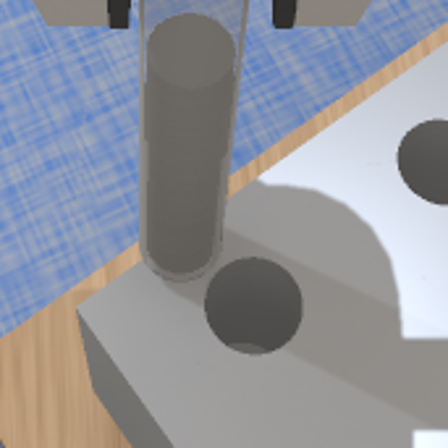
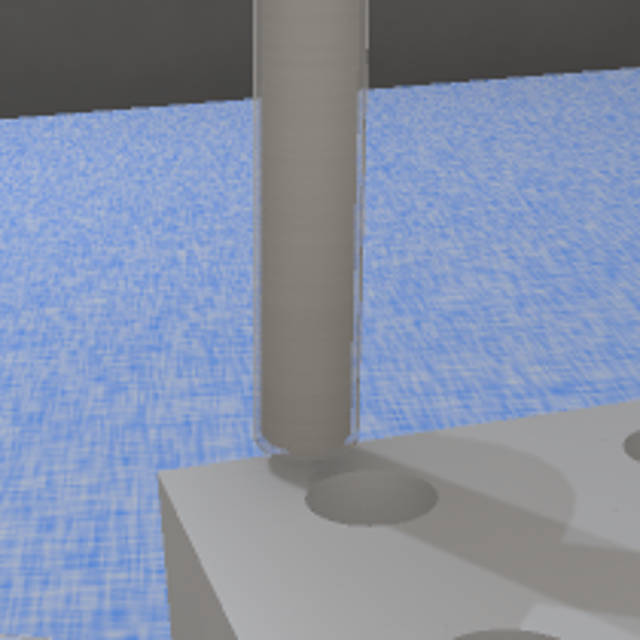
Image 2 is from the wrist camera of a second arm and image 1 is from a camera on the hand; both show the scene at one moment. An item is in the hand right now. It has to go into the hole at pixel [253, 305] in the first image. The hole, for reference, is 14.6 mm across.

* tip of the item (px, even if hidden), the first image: (179, 245)
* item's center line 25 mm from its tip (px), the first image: (184, 166)
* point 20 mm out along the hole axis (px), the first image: (260, 258)
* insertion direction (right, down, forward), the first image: [0.00, 0.55, 0.83]
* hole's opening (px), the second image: (371, 497)
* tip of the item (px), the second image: (305, 444)
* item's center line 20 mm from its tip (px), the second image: (307, 279)
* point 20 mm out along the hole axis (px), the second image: (366, 325)
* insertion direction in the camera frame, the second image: [0.08, 0.92, 0.38]
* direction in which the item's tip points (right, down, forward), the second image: [0.02, 0.95, 0.32]
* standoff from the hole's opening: 1.6 mm
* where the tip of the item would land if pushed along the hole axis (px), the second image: (306, 456)
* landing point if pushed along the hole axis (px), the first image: (179, 248)
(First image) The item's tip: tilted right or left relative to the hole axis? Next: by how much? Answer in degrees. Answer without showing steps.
1° left
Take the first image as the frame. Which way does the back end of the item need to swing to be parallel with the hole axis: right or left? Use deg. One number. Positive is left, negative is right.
+1
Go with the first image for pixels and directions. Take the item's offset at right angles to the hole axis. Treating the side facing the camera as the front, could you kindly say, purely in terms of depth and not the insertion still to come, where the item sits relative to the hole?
Behind it
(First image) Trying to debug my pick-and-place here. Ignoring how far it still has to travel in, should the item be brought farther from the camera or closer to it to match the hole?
Closer
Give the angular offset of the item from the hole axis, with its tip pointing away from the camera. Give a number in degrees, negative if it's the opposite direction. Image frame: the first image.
-4
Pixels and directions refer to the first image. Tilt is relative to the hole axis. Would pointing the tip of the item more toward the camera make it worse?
Yes
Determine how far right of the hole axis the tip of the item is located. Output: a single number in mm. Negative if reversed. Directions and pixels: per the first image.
-11.5
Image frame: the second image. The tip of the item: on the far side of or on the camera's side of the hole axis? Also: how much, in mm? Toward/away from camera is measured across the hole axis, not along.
11.8 mm to the far side
